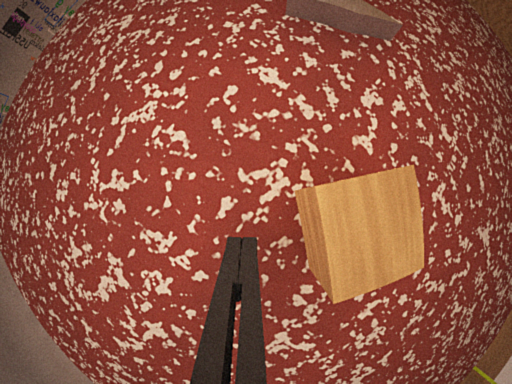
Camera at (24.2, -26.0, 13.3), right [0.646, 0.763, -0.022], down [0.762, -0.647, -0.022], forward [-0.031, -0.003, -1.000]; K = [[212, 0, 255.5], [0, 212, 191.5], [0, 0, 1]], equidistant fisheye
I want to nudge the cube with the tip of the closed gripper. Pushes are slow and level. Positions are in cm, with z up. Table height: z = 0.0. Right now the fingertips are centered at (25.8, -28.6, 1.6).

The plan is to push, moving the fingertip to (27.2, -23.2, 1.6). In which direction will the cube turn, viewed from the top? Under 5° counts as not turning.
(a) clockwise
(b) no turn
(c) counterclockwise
a
